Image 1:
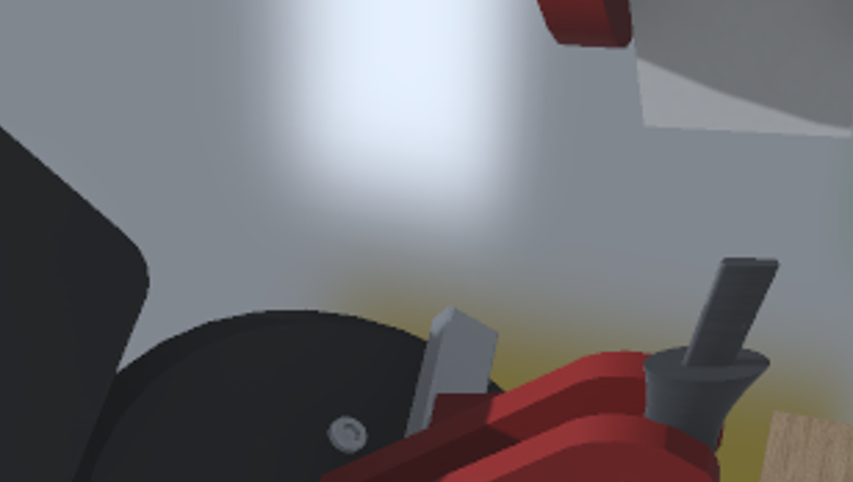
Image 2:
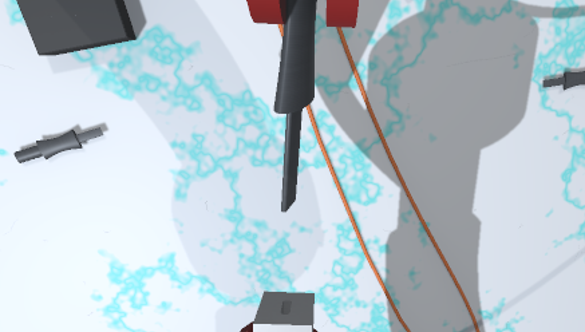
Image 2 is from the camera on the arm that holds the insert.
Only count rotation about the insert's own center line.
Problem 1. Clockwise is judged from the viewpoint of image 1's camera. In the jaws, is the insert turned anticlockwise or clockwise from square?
Anticlockwise

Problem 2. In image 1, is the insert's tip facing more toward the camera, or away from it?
Toward

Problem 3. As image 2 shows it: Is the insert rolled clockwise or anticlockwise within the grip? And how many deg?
Clockwise, 15°

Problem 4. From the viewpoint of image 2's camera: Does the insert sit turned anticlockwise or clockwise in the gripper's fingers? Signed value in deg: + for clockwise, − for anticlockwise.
15
